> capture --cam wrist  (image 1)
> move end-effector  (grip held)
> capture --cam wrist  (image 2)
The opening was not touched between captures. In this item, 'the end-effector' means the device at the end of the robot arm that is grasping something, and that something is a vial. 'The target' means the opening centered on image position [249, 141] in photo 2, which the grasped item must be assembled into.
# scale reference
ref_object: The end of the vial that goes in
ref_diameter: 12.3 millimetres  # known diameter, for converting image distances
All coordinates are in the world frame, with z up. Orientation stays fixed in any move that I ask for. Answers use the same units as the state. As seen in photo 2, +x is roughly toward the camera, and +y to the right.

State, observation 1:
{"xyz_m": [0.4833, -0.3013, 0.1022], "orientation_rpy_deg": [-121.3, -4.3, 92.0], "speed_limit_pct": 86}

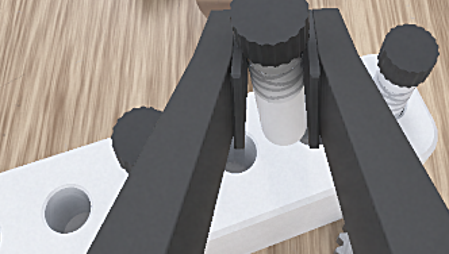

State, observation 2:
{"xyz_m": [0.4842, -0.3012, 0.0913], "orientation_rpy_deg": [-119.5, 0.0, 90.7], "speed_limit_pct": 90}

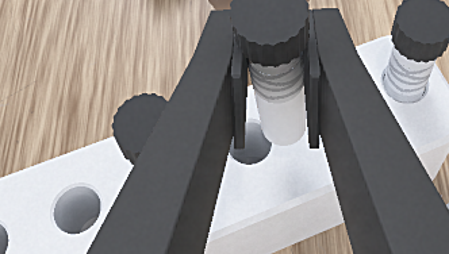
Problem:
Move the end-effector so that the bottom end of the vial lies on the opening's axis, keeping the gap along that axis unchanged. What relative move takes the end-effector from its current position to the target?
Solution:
[-0.0001, -0.0099, 0.0000]
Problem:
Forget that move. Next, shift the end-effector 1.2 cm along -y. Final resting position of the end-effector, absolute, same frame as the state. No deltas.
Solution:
[0.4842, -0.3132, 0.0913]
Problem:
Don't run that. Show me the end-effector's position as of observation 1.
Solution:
[0.4833, -0.3013, 0.1022]
